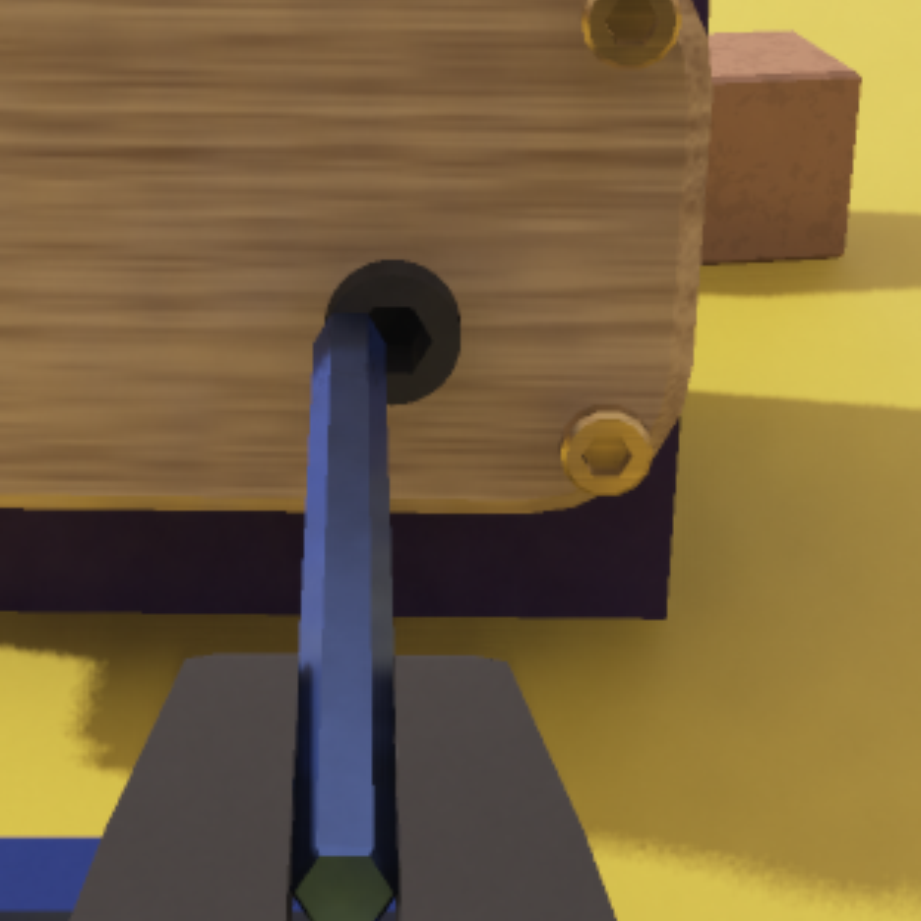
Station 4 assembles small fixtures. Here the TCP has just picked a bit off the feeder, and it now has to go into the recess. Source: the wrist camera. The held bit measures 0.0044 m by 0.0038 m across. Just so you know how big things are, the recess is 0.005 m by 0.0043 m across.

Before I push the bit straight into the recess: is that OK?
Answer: No. Move the bit 0.0027 m to the right. Then guide it straight in.
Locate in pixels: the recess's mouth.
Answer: [392, 340]
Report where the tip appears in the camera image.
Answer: [349, 341]
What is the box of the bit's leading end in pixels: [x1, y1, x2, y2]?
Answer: [315, 311, 382, 371]
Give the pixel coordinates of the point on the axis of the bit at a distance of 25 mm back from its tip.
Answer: [347, 492]
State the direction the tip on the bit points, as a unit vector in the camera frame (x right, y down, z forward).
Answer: [0.01, -0.44, 0.90]
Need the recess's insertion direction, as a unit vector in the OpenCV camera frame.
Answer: [0.02, -0.45, 0.89]
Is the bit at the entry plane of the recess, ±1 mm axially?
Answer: yes
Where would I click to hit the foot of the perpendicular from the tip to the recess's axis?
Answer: [392, 341]
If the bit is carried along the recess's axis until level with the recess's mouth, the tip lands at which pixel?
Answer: [349, 340]
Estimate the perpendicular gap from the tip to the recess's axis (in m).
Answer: 0.0027
